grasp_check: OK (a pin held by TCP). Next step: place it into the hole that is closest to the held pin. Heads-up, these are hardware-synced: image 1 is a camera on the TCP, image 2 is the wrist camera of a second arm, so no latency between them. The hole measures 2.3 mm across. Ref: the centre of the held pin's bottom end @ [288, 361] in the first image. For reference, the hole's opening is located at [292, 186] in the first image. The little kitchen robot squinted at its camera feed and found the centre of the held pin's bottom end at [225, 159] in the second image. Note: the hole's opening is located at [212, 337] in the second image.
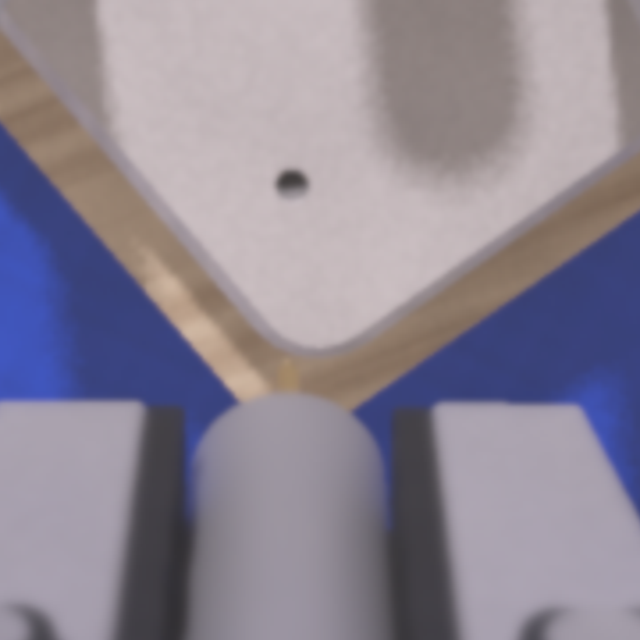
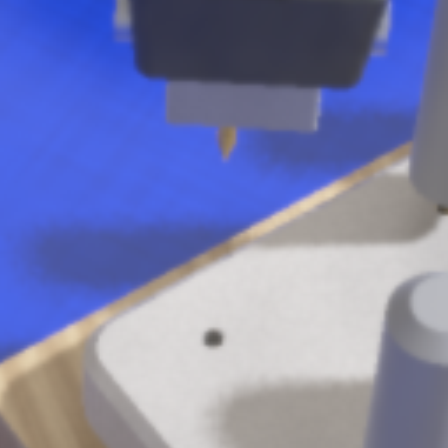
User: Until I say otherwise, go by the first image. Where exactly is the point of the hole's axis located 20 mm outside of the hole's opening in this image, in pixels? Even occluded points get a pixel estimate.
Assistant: [291, 299]
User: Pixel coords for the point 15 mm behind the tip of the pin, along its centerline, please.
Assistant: [287, 481]
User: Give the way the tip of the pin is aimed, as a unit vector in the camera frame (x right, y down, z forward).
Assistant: [0.00, -0.33, 0.94]
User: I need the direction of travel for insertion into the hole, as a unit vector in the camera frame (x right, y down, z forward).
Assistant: [0.00, -0.33, 0.94]
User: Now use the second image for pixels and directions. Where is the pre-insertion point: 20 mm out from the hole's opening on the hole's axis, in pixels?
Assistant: [220, 220]
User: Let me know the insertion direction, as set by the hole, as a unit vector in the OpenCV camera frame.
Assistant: [0.00, 0.54, 0.84]
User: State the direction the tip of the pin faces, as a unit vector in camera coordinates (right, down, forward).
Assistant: [0.00, 0.54, 0.84]
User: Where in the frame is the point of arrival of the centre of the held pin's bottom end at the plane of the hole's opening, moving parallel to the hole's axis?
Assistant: [213, 336]
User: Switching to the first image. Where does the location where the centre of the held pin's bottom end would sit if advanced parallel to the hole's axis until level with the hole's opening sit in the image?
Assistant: [289, 185]
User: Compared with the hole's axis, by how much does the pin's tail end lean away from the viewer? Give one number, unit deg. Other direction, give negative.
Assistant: -0.1
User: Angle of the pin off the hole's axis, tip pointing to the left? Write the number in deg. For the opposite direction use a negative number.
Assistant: 0.1
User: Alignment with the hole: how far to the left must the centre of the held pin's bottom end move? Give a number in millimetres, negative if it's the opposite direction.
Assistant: -0.2
